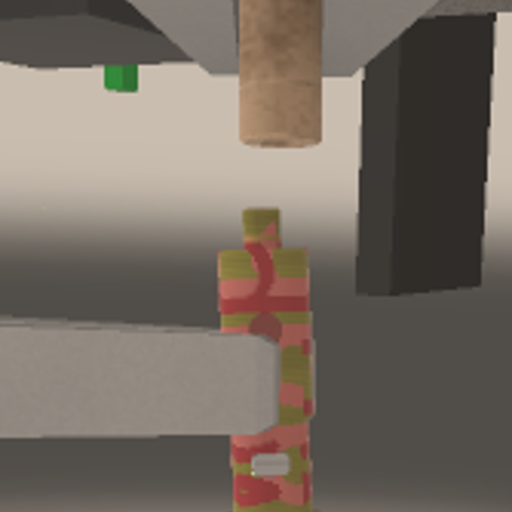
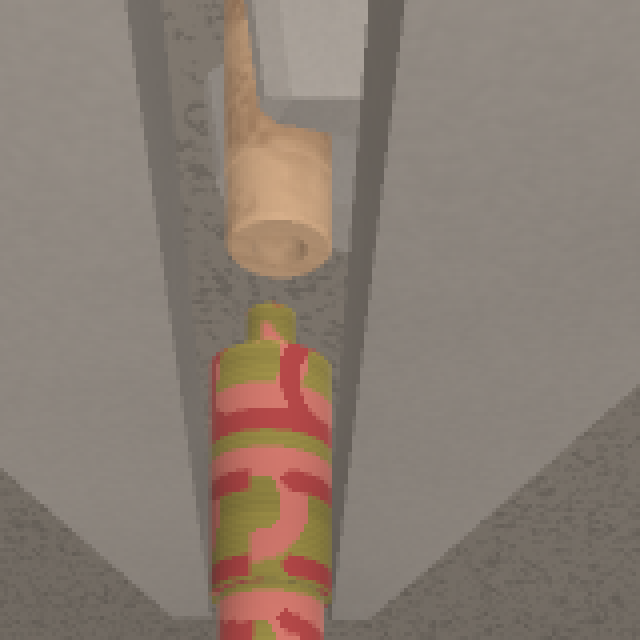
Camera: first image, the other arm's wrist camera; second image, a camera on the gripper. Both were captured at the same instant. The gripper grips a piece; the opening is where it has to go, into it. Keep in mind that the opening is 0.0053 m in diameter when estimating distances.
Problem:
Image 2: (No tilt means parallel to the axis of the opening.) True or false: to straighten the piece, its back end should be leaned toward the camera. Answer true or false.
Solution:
true
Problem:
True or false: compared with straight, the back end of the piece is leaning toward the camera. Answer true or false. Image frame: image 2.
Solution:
false
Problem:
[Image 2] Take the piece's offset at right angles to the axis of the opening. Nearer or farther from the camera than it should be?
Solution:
nearer
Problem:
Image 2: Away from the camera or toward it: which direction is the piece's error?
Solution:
Toward the camera.
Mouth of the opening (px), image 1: (280, 142)
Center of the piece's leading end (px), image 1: (261, 209)
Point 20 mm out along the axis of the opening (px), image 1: (280, 304)
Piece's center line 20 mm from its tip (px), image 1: (267, 366)
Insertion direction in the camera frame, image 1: [0.01, -0.99, -0.13]
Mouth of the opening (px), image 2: (279, 249)
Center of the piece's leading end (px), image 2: (271, 315)
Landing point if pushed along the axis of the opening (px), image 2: (270, 230)
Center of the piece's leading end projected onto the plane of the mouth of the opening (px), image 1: (261, 144)
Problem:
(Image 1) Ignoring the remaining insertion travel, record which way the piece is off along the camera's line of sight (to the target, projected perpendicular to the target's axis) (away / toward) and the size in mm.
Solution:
Away, 2.0 mm
